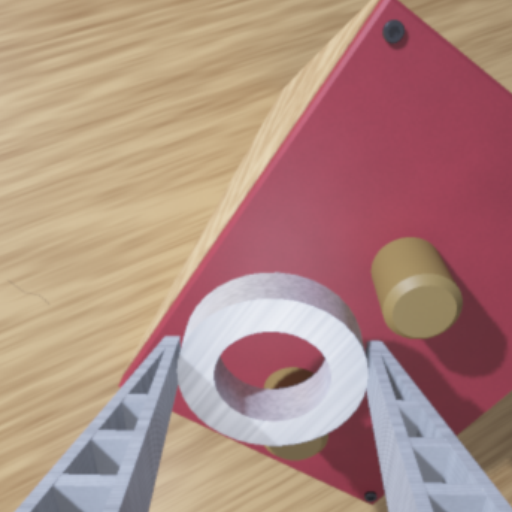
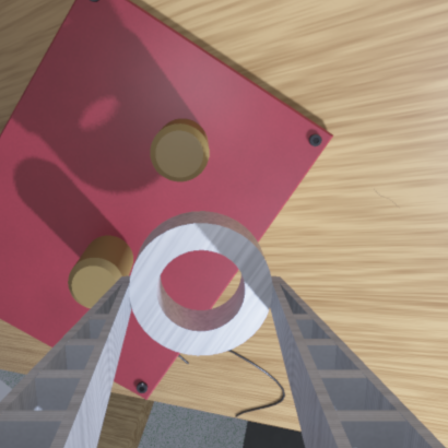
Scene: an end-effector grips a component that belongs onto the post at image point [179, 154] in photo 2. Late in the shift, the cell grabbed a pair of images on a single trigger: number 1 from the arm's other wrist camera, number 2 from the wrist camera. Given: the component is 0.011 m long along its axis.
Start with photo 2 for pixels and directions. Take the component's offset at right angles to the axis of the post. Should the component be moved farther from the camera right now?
No
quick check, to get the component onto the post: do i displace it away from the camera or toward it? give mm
toward the camera, 38 mm
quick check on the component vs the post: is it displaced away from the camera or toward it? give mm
away from the camera, 38 mm
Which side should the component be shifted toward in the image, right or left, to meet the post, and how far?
Left, 10 mm
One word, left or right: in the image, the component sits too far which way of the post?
right
